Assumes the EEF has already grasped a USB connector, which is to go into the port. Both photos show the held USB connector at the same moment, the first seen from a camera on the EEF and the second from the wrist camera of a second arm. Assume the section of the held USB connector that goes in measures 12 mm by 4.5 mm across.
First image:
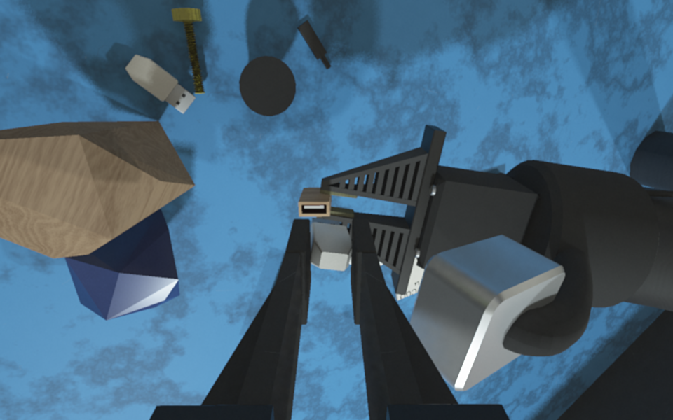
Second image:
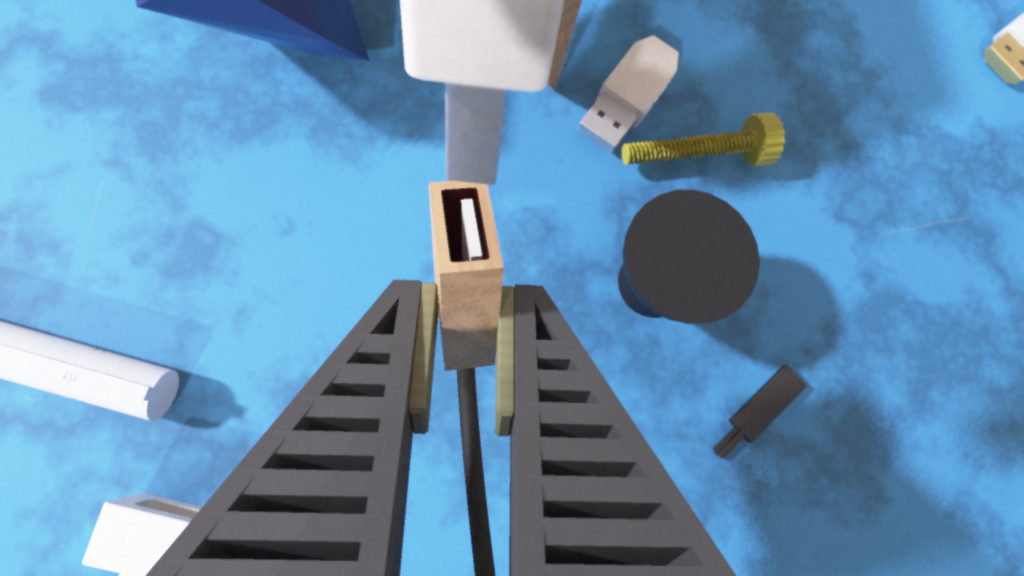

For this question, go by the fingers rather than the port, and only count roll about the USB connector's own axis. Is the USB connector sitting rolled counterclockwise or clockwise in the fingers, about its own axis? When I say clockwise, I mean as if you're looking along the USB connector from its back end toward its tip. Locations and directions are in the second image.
Clockwise
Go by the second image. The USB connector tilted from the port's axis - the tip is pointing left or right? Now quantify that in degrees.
Left, 2°
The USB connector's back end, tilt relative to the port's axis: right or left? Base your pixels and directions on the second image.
Right
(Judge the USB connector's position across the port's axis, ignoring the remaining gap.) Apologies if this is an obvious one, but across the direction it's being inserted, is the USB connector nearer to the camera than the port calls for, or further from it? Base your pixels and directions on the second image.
nearer
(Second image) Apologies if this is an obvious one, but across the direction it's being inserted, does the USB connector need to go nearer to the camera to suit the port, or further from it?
further
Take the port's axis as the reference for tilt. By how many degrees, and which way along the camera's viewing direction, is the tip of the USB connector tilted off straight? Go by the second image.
8° away from the camera
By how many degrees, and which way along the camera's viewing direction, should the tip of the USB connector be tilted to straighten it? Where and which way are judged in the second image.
8° toward the camera
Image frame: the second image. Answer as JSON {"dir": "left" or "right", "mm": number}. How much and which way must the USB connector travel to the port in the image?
{"dir": "left", "mm": 1.1}
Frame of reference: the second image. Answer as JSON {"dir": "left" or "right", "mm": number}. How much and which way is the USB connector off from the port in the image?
{"dir": "right", "mm": 1.1}
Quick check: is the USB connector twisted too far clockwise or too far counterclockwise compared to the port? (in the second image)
clockwise
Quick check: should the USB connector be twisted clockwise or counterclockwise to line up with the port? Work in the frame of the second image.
counterclockwise
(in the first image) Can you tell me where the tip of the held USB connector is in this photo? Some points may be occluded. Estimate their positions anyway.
(324, 223)
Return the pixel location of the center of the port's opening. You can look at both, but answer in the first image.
(314, 209)
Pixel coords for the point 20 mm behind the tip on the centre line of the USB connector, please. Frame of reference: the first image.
(329, 243)
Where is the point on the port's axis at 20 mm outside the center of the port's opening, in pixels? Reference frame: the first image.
(310, 225)
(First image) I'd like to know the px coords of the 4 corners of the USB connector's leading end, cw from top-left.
(311, 217), (339, 220), (337, 230), (310, 226)
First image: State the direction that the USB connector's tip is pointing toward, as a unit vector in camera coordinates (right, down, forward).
[-0.12, -0.34, 0.93]
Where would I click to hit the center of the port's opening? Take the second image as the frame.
(464, 223)
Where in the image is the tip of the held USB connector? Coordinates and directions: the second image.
(475, 133)
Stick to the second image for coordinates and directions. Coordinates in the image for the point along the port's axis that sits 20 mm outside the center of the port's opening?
(464, 85)
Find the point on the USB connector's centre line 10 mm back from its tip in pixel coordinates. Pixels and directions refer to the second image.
(481, 45)
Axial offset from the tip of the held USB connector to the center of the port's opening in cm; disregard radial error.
1.91 cm
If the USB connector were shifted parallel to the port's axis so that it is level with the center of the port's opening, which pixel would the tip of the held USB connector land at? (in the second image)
(473, 261)
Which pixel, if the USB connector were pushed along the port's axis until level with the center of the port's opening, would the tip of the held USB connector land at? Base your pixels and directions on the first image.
(326, 208)
